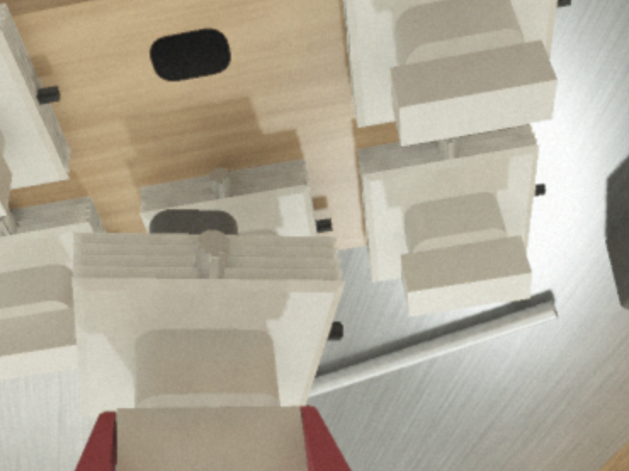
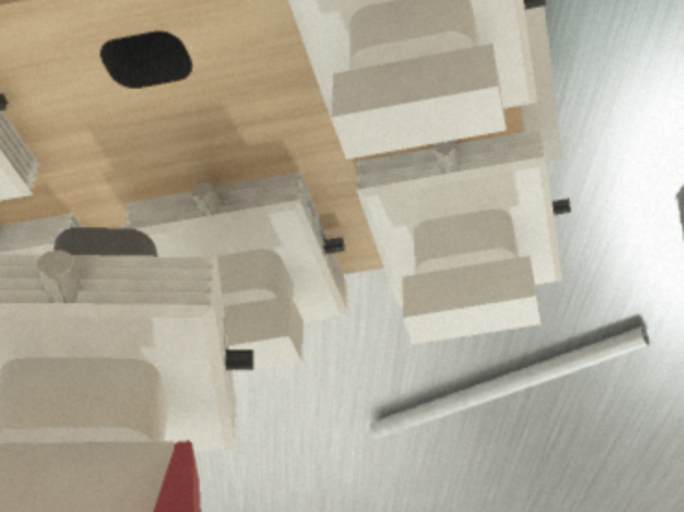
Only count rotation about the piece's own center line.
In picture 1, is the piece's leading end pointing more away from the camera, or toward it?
away
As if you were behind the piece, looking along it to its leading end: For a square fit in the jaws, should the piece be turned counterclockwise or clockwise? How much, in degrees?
counterclockwise, 5°
